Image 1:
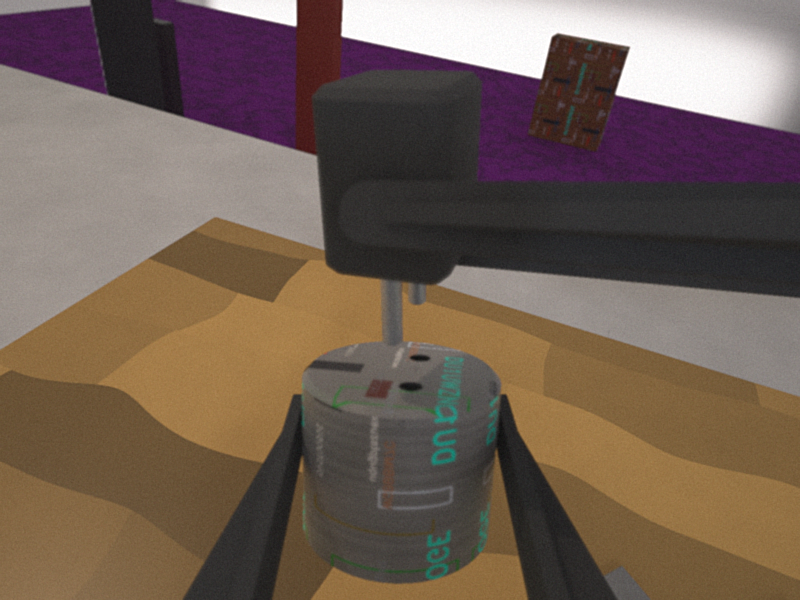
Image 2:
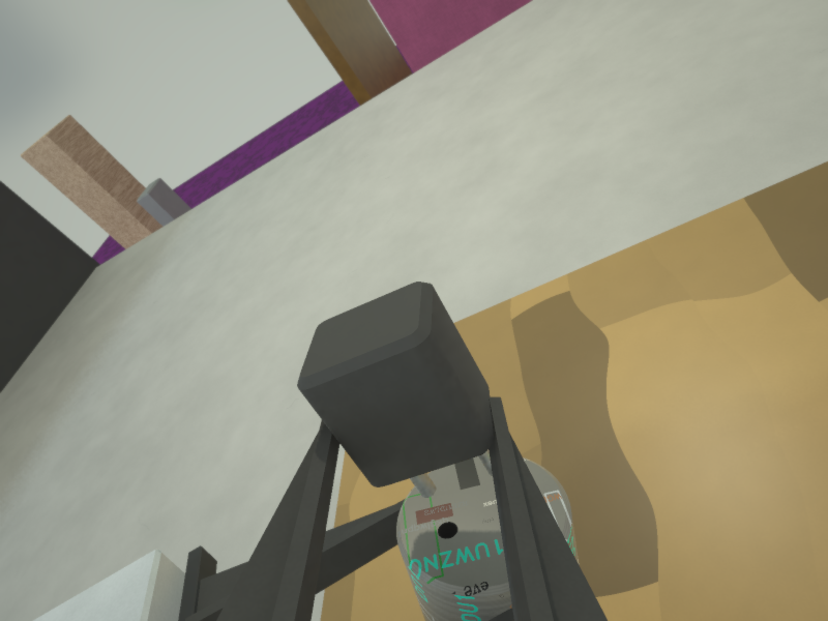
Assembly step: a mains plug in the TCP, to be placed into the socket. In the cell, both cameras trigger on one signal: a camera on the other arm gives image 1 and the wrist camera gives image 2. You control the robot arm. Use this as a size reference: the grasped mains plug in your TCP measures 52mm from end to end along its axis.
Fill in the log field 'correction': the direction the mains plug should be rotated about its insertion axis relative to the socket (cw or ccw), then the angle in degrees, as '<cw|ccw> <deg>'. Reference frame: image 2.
ccw 9
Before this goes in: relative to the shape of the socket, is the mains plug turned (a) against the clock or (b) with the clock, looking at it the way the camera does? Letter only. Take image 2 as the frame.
b
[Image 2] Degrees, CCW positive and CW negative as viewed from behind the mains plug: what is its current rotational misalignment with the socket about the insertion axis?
-9°
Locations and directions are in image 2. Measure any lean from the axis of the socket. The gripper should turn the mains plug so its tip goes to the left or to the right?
So the tip goes to the left.
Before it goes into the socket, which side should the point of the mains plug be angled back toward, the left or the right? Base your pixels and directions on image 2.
It should be angled back toward the left.
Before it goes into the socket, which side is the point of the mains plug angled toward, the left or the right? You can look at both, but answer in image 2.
It's angled toward the right.
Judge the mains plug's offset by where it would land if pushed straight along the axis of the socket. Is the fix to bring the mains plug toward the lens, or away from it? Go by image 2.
Toward the lens, 3 mm.
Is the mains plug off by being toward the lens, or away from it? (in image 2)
Away from the lens, 3 mm.
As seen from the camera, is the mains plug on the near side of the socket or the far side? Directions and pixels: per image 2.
far
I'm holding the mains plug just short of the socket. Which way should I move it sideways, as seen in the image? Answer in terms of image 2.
Right.
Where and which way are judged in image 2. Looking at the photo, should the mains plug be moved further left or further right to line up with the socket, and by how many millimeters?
Further right, 2 mm
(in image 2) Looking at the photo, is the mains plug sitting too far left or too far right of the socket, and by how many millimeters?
Too far left, 2 mm
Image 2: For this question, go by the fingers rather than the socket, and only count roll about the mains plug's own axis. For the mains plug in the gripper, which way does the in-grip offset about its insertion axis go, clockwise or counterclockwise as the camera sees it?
clockwise
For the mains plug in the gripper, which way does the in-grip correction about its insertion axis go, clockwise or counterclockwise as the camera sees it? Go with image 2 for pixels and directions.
counterclockwise
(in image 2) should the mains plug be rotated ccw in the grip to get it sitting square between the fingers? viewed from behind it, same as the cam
yes
